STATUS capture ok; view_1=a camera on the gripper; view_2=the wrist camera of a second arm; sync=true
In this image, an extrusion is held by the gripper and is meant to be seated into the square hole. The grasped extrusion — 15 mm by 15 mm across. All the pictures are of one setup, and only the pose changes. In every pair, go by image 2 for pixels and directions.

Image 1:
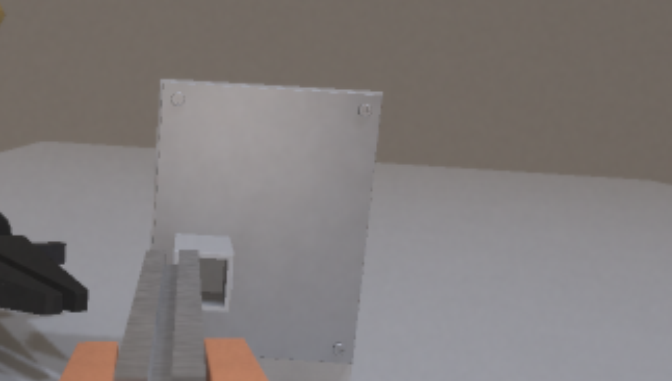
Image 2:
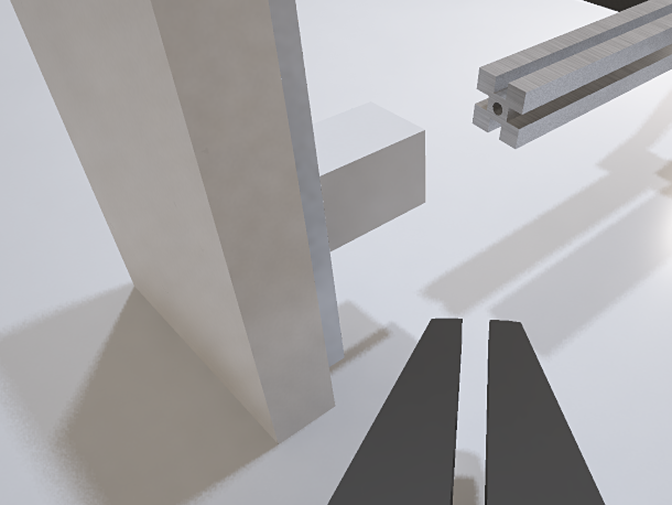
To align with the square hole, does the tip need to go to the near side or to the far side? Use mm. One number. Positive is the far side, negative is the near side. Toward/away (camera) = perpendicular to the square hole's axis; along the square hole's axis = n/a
11.2

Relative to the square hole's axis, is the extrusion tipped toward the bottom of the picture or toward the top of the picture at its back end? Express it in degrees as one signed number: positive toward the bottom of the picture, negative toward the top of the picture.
0

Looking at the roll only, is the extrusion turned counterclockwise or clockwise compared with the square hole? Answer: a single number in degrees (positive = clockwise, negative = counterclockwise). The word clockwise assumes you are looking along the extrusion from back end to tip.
-5
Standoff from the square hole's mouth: 23.9 mm

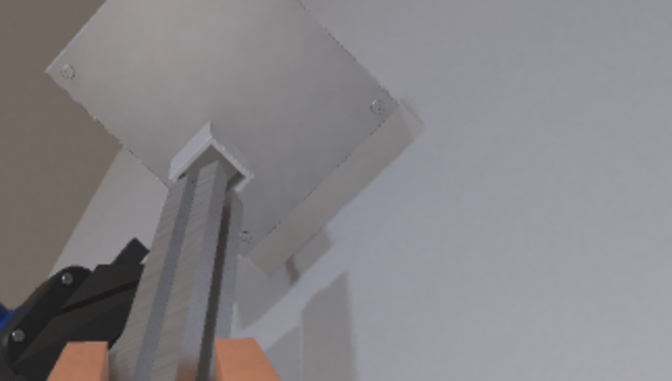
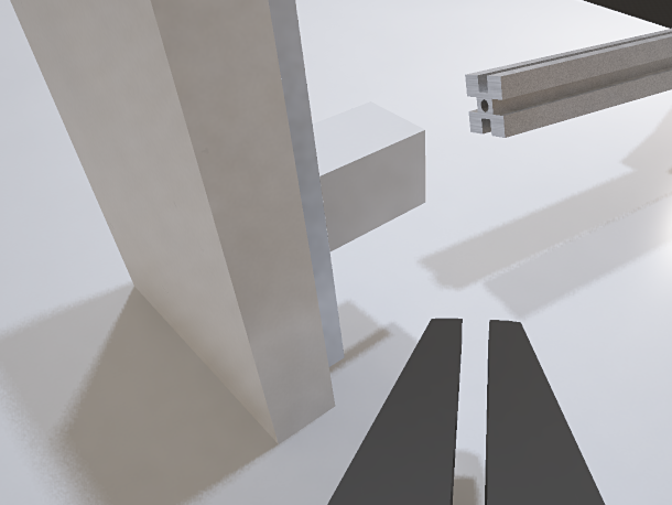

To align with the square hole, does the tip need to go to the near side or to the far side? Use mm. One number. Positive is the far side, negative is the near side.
1.3

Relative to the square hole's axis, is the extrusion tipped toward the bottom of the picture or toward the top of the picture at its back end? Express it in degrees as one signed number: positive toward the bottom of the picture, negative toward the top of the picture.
8

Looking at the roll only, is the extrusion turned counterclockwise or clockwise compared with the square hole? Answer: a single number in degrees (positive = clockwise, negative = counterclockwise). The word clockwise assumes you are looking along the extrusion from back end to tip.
17
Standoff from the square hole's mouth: 29.6 mm

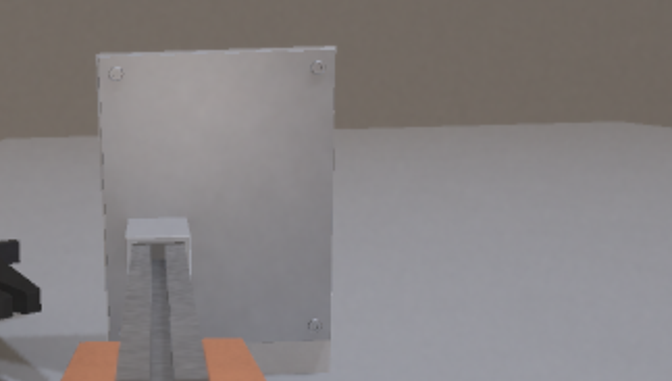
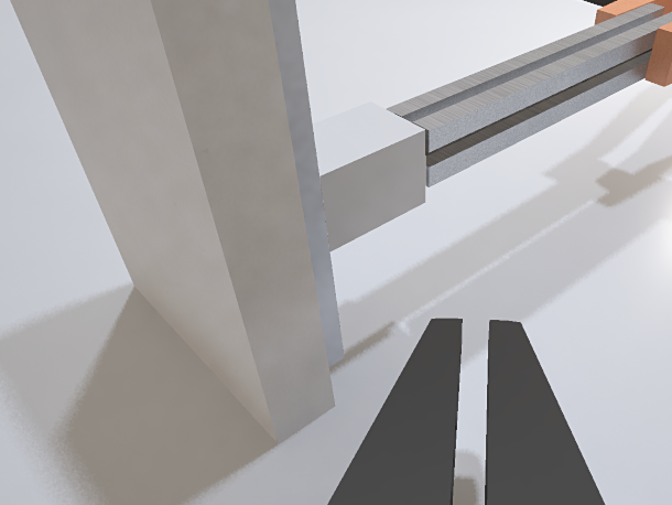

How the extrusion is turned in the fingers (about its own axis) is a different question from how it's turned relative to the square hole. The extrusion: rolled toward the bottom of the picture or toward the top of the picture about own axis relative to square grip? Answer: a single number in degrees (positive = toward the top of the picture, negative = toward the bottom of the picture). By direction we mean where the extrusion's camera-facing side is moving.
0

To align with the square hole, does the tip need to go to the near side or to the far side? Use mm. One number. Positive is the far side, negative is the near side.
0.0

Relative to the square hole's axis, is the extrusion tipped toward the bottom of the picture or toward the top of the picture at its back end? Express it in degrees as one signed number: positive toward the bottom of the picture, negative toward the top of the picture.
0

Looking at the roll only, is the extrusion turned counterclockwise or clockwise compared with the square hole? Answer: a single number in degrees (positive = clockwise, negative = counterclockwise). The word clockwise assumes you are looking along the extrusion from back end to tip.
0
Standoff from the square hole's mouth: 2.6 mm

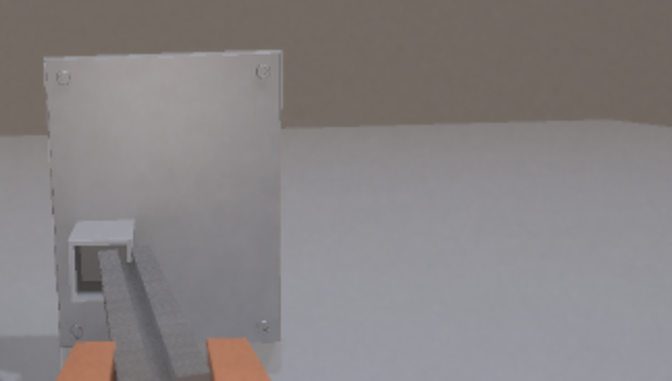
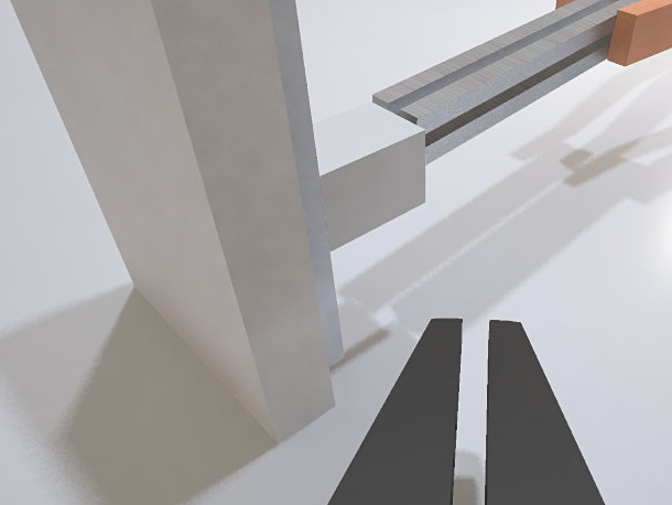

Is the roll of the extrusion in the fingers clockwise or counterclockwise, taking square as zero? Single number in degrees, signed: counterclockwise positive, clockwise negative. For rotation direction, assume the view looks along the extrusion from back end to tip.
5

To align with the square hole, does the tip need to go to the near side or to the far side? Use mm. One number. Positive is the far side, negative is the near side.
-6.2

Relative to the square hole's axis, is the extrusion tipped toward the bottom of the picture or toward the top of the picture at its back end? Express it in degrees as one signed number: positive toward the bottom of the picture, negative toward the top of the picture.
-3

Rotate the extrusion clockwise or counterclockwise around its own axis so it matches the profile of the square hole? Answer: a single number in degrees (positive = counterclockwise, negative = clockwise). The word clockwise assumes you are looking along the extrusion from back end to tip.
-5
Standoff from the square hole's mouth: 4.7 mm

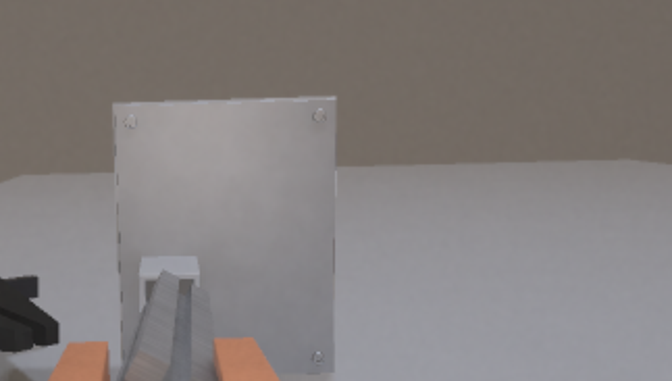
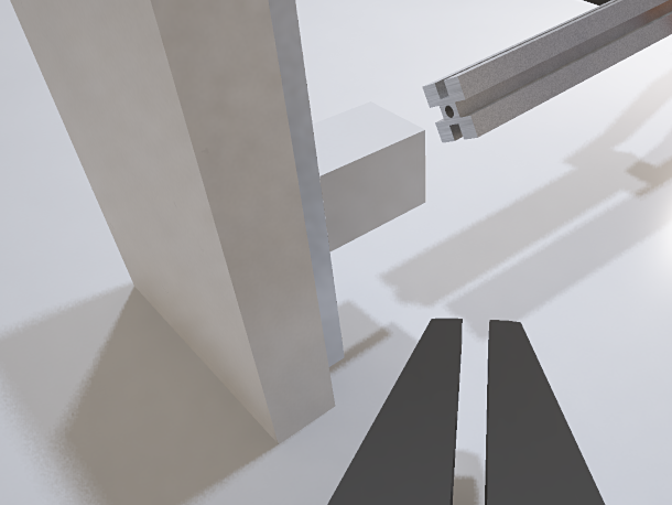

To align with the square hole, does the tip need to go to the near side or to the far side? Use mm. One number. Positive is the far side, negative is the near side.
1.3

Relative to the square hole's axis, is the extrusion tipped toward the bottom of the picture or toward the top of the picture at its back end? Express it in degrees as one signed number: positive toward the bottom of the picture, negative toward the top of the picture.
-2

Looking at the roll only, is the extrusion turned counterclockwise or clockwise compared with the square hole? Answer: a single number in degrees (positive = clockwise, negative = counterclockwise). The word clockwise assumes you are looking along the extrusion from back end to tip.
28
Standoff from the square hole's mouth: 17.8 mm
